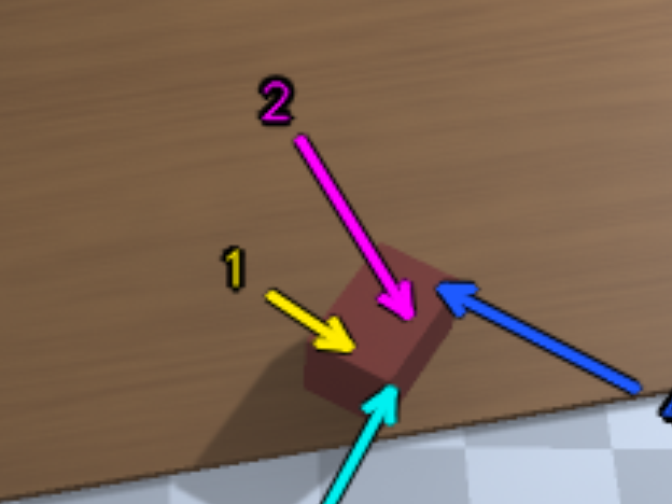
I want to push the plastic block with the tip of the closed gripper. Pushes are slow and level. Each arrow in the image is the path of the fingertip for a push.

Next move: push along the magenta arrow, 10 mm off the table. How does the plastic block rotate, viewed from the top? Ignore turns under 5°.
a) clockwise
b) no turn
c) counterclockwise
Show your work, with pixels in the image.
The push goes from (300, 140) to (407, 313).
In the image, it goes mostly down.
The center of mass is at (381, 334).
The push's line passes right of the center of mass.
Pushing down, right of the center of mass, turns it clockwise.
Answer: a
